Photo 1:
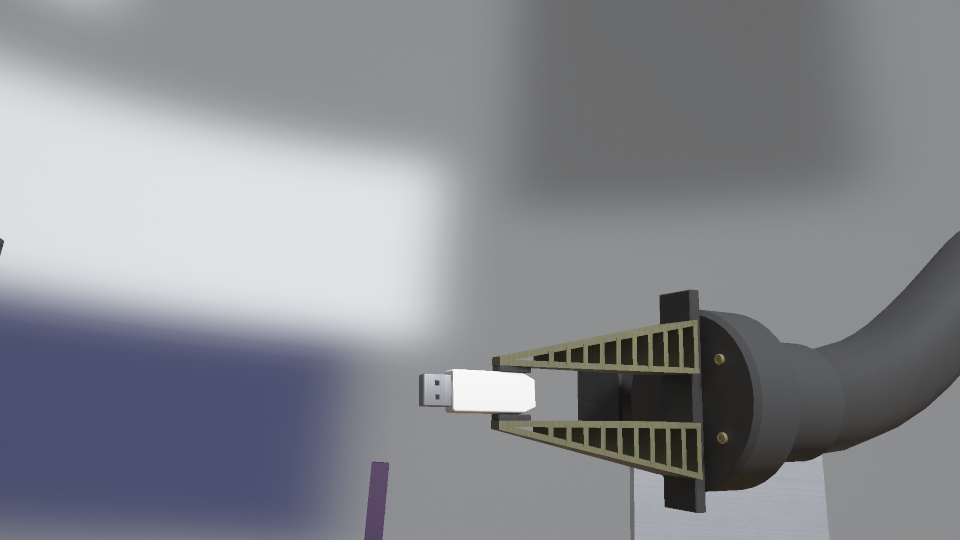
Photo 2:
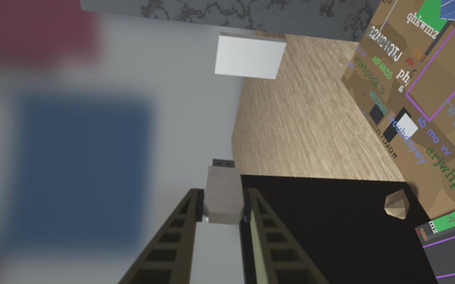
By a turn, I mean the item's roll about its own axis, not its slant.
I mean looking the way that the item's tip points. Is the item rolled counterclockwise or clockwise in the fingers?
clockwise
